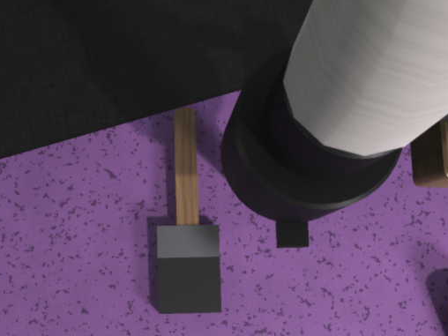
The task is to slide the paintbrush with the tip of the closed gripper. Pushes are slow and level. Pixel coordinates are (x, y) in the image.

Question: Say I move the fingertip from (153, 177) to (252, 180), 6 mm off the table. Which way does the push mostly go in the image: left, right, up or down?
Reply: right

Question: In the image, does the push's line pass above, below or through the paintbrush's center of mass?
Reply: Above it

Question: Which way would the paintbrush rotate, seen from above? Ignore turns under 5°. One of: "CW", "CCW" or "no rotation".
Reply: CW
